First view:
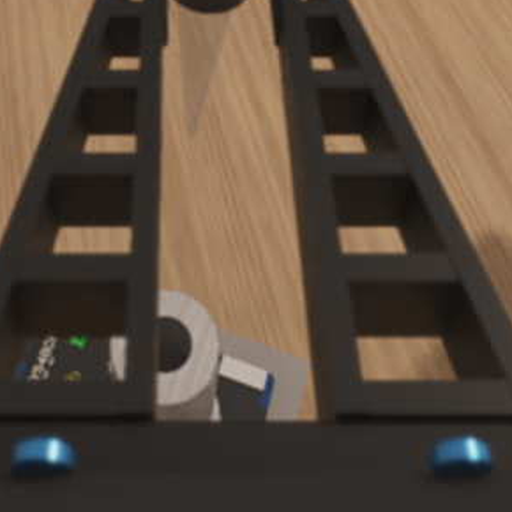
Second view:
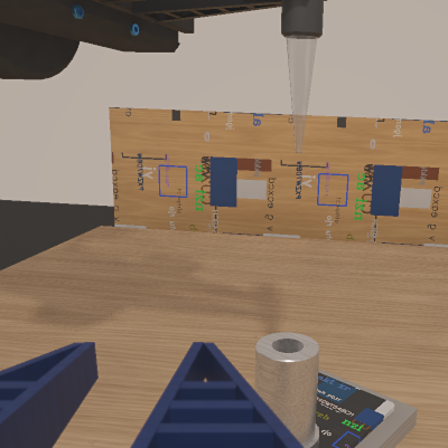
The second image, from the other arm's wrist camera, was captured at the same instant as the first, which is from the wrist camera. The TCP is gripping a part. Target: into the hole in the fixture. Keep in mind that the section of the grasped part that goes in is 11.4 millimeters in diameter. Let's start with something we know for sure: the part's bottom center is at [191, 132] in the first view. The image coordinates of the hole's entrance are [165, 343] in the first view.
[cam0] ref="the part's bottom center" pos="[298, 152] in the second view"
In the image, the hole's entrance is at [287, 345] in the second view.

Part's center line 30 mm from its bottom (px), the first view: [202, 30]
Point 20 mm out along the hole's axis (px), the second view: [289, 302]
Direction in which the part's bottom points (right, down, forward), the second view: [-0.03, 0.96, 0.28]
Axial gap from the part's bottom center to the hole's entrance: 83 mm
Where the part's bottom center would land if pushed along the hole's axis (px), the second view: [290, 350]
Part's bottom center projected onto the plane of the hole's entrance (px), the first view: [180, 332]
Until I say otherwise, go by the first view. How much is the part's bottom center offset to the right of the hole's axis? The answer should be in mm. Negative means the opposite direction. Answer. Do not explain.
4
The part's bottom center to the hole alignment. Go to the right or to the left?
Left
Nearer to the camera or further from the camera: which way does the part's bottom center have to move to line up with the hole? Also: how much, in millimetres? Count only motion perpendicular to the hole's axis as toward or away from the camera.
Nearer, 3 mm
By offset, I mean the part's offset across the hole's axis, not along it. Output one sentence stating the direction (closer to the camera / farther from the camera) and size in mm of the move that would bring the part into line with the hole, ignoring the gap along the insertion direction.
Move it 3 mm closer to the camera.
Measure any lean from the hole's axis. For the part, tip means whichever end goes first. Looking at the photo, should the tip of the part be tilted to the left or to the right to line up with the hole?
To the right.
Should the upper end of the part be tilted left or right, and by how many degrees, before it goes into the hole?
Left, 2 degrees
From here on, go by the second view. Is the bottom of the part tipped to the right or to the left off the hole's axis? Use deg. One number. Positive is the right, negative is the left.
1
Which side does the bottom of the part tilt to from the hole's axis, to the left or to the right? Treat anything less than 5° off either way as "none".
none
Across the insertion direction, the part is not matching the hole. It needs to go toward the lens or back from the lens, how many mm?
Back from the lens, 5 mm.
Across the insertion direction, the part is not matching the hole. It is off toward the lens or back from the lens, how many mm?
Toward the lens, 5 mm.
